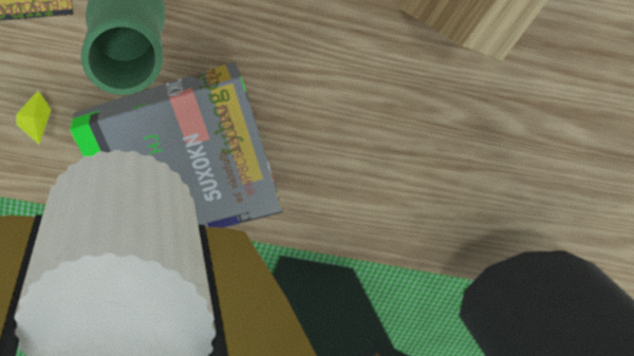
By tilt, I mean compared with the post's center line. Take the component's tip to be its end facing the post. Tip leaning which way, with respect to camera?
Away from the camera.

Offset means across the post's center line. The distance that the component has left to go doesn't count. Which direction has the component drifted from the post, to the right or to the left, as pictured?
It has drifted to the right.

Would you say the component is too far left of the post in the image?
No

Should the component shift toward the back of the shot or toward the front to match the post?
Toward the front

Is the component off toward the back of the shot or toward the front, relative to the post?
Toward the back

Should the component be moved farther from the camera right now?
No
